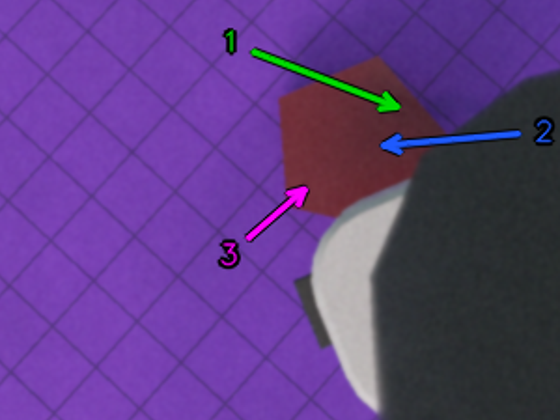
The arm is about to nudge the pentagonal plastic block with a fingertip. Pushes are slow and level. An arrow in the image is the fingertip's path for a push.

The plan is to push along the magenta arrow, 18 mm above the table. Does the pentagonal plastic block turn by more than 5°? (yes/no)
no
